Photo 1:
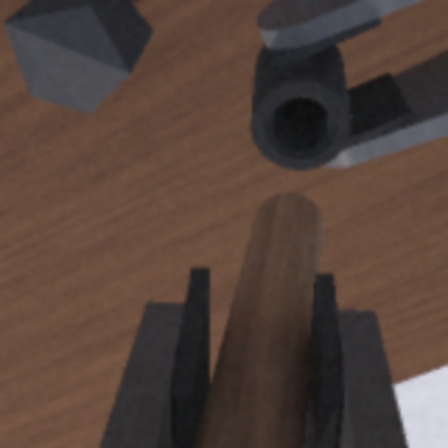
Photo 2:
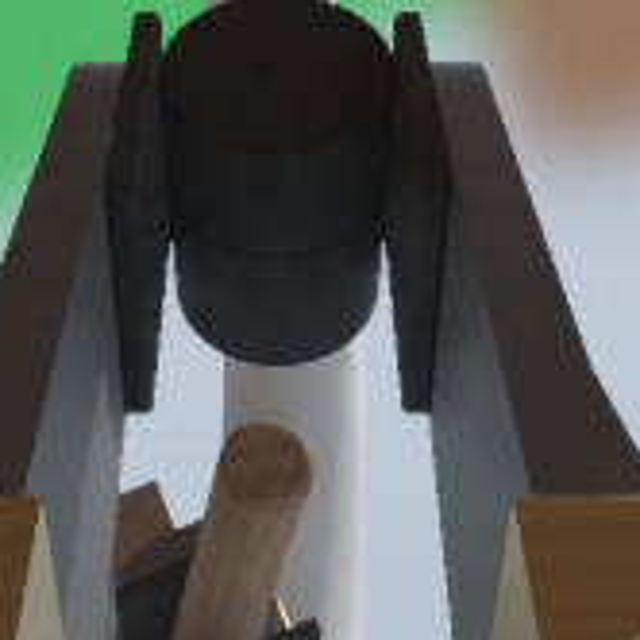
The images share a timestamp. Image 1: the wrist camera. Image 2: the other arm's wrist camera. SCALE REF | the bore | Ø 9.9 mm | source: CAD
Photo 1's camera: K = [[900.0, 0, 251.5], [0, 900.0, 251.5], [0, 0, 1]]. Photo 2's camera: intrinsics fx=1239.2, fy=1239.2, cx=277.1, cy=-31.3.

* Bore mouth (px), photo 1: (300, 127)
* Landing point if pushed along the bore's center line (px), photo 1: (289, 125)
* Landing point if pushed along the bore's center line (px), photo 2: (265, 264)
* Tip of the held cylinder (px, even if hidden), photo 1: (289, 223)
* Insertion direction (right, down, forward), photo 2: [0.00, -0.79, -0.61]

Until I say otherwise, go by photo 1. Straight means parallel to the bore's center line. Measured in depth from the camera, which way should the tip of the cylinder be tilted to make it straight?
Toward the camera

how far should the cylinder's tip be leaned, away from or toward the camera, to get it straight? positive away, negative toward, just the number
-9°

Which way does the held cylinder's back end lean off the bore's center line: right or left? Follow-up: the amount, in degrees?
4° left
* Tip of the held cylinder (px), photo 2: (267, 461)
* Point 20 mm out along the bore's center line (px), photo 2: (277, 418)
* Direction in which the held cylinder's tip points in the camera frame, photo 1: [0.11, -0.43, 0.90]
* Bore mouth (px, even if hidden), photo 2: (277, 281)
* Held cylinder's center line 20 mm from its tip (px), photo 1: (277, 291)
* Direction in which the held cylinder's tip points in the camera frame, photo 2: [0.16, -0.77, -0.62]
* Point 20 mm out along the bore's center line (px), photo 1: (302, 187)
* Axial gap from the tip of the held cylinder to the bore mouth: 3.02 cm
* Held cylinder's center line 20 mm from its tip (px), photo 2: (238, 558)

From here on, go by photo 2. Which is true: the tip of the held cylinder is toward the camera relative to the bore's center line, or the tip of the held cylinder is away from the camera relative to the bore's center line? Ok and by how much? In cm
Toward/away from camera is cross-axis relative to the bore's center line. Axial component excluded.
0.17 cm away

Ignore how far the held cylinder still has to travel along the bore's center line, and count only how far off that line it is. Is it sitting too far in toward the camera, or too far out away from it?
Too far out away from it

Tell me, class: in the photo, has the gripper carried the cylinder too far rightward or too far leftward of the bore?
It has carried it too far leftward.

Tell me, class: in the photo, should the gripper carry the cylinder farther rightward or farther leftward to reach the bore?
It should carry it farther rightward.
